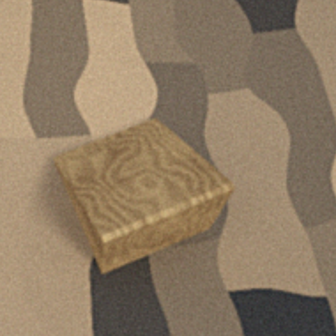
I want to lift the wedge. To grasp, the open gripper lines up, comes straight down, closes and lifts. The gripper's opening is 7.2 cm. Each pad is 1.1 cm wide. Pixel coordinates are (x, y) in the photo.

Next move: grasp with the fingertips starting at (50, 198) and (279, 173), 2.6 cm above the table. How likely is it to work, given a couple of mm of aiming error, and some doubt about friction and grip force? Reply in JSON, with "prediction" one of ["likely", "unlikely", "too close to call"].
{"prediction": "too close to call"}
